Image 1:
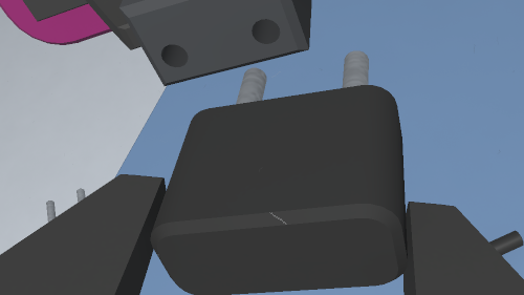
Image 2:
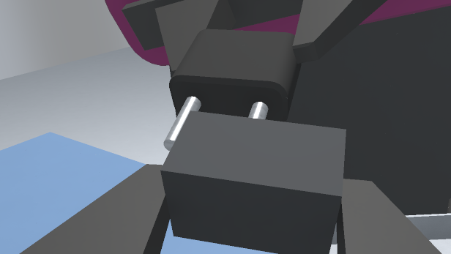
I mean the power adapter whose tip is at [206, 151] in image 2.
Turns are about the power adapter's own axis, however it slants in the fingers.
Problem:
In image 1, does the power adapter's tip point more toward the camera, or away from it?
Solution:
Away
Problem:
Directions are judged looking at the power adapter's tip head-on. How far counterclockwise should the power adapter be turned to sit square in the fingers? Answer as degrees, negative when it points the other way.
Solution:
16
